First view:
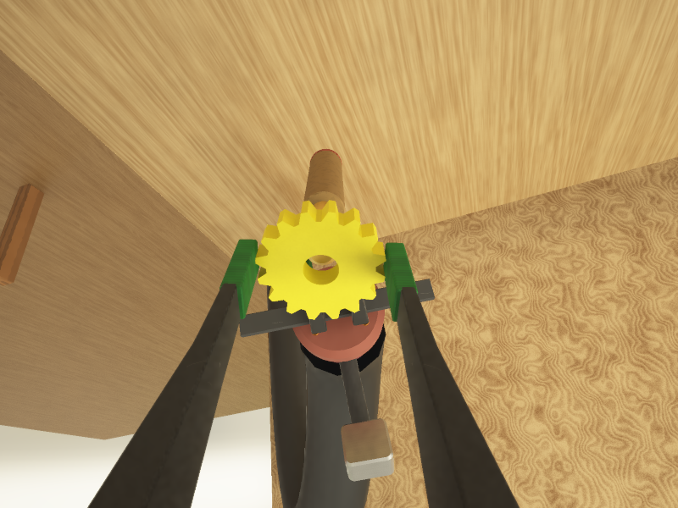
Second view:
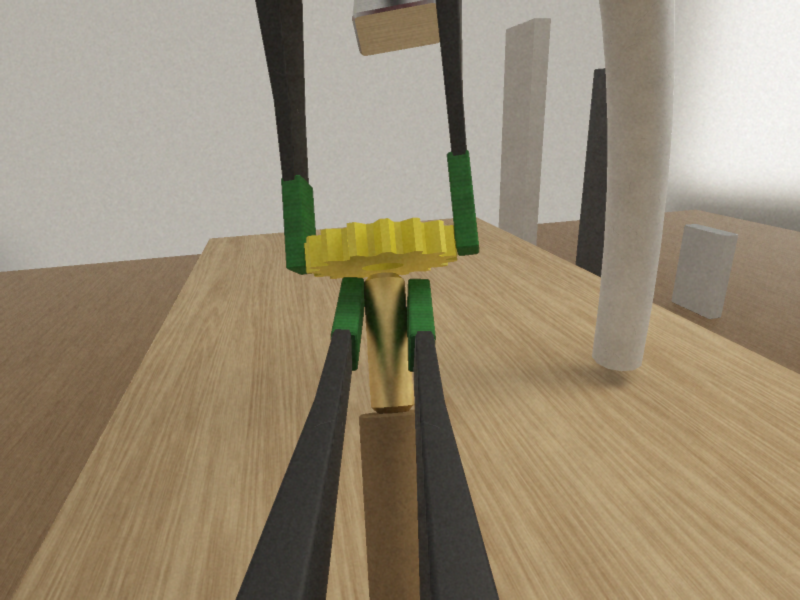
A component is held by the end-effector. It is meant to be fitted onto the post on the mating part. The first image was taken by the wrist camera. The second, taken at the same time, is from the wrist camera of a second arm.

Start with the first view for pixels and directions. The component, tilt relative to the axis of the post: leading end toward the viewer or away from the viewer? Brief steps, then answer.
If it were straight, the component would be seen about 28° from end-on
It's seen about 33° from end-on
Its tail end leans 33 - 28 = 5° away from the viewer, so its leading end points toward the viewer
Final answer: toward
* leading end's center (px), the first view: (321, 256)
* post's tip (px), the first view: (321, 253)
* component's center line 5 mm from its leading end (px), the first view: (321, 263)
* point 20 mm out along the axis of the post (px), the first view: (320, 278)
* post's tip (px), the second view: (383, 275)
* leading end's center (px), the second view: (382, 266)
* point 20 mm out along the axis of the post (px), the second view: (379, 217)
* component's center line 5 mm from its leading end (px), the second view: (381, 251)
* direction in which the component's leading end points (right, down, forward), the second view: [0.10, 0.99, -0.09]
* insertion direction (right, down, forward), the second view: [0.07, 0.98, -0.17]
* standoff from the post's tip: 3.0 mm
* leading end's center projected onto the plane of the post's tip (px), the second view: (383, 275)
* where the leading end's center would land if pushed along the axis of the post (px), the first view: (321, 252)
